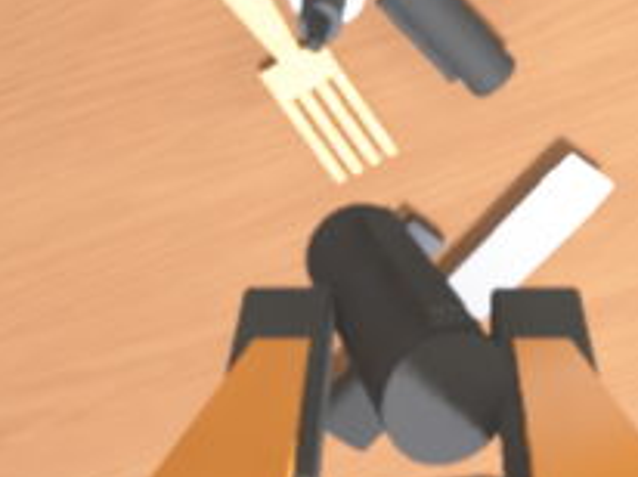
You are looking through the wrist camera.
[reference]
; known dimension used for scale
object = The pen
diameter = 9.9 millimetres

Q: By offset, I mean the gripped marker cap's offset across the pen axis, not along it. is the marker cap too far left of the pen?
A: no
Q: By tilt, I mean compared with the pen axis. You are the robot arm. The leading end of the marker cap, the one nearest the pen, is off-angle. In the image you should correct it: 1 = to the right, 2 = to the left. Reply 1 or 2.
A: 1
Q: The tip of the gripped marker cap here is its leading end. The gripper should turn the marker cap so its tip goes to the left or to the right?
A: So the tip goes to the right.
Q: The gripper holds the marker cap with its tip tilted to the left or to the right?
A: The tip is tilted to the left.
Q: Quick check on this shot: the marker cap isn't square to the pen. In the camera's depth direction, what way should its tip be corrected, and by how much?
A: Toward the camera, 15°
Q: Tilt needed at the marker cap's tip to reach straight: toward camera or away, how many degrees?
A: Toward, 15°
